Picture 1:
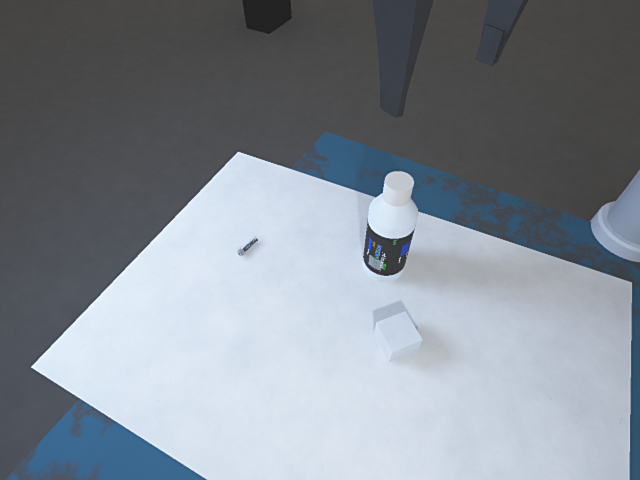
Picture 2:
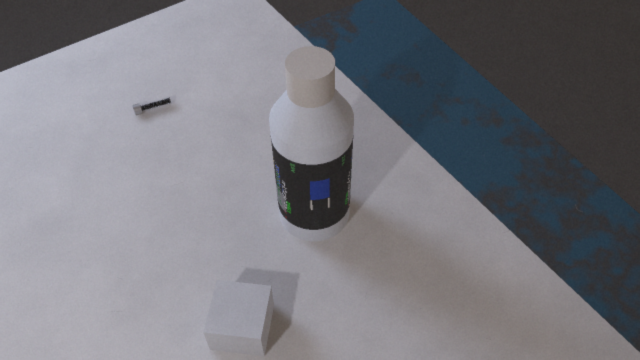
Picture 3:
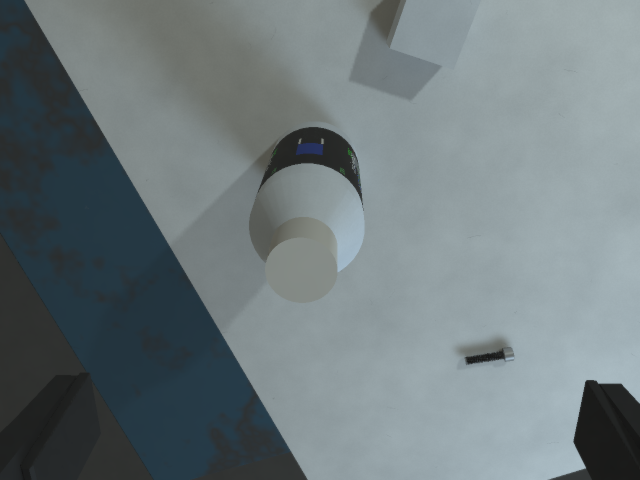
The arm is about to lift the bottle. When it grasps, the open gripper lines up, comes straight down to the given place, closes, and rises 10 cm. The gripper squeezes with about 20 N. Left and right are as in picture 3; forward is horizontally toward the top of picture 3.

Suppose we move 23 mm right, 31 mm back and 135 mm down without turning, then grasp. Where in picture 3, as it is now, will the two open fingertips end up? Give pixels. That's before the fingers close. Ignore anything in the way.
(279, 257) and (505, 259)

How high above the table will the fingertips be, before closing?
127 mm

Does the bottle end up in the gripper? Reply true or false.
false

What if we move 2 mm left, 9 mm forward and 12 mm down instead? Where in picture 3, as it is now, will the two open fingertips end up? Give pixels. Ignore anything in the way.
(101, 330) and (553, 336)

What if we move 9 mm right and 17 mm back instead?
(149, 470) and (607, 479)

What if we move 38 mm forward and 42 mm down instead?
(138, 151) and (540, 154)

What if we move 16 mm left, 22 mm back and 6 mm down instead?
(47, 468) and (474, 476)
